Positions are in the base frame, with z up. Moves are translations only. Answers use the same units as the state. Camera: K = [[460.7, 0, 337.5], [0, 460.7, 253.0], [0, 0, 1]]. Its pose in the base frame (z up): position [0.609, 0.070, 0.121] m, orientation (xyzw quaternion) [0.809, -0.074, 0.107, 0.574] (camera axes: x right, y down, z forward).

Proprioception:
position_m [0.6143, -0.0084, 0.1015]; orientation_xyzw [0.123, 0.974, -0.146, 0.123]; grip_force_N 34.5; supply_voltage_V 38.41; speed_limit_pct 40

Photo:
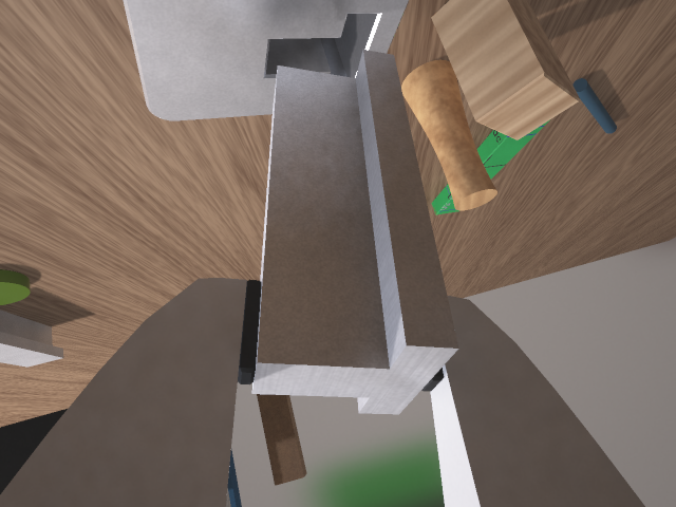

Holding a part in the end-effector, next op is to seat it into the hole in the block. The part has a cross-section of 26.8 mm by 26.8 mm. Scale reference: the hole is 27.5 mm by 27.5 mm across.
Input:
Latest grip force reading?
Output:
34.5 N
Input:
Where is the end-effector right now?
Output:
[0.6143, -0.0084, 0.1015]
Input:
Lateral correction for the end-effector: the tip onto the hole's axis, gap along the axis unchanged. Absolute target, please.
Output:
[0.6155, -0.0131, 0.1015]
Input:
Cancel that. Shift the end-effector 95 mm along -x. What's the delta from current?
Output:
[-0.0950, 0.0000, 0.0000]
